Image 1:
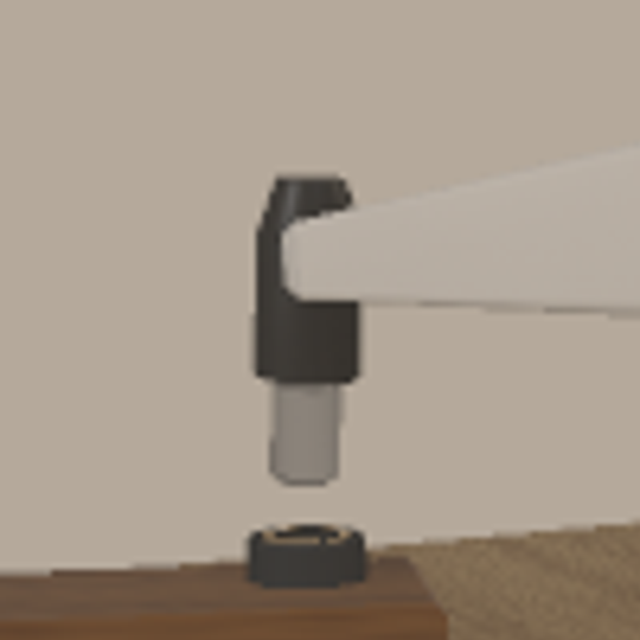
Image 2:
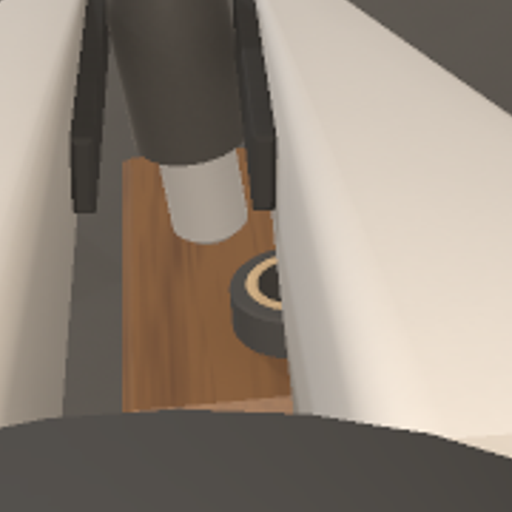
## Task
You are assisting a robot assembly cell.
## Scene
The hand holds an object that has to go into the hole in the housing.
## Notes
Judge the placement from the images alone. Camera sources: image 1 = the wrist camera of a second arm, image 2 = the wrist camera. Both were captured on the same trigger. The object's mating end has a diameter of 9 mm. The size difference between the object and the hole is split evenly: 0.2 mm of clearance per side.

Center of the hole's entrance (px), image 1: (306, 535)
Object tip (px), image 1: (304, 482)
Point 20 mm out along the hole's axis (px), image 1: (300, 385)
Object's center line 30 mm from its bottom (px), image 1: (309, 247)
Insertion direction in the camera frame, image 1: [0.01, 0.96, 0.27]
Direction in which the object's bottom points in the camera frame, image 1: [-0.06, 0.94, 0.34]
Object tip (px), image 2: (211, 228)
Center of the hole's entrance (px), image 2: (295, 281)
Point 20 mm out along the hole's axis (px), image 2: (285, 141)
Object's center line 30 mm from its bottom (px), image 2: (167, 12)
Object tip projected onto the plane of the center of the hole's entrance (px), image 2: (217, 286)
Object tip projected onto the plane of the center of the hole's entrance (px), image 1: (306, 547)
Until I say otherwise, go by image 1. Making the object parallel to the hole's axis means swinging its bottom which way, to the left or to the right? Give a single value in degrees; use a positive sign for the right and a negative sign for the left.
3.3
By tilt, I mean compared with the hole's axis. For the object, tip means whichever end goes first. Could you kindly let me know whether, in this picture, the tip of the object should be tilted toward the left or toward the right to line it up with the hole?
The tip should be tilted toward the right.
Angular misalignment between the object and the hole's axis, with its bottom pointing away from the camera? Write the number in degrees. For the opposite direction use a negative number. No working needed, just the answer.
4.6
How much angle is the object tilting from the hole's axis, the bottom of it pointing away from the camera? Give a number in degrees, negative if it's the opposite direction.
4.6
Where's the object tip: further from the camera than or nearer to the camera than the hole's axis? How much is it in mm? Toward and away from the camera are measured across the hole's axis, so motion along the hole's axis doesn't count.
Nearer, 9 mm
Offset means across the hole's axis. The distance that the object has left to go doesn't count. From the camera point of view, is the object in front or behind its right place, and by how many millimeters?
In front, 9 mm
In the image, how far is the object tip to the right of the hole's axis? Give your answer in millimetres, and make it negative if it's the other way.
0
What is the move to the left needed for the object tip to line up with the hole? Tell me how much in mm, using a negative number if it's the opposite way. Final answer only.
0
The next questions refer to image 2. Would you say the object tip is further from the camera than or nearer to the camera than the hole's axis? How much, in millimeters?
0 mm
